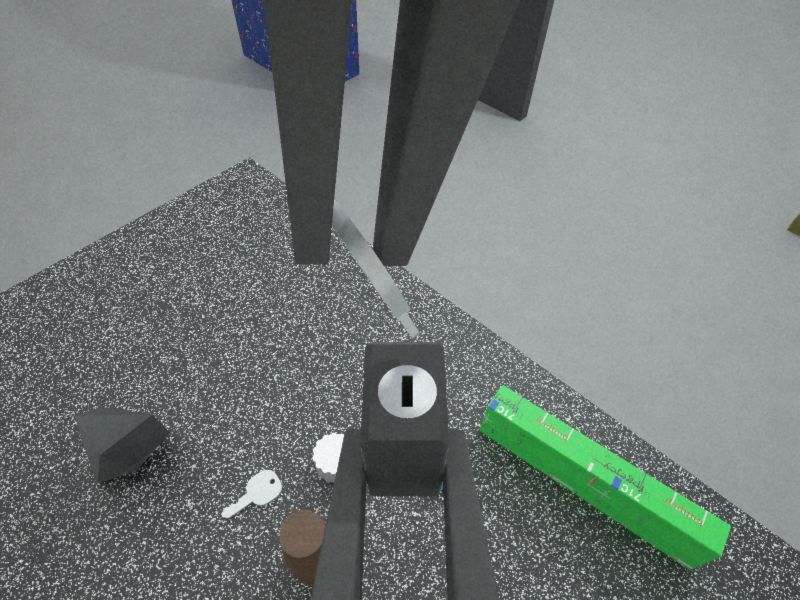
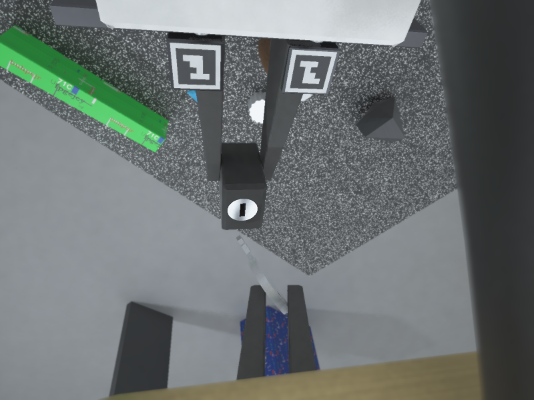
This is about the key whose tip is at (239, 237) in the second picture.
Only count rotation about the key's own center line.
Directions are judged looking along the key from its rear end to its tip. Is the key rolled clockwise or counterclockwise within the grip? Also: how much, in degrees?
counterclockwise, 25 deg
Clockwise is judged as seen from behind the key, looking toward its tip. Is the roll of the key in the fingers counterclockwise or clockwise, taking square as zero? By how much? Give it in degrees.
counterclockwise, 25 deg
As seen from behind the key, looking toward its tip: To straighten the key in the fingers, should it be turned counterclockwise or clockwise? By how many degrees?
clockwise, 25 deg
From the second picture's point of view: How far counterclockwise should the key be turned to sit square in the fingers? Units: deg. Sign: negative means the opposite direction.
-25
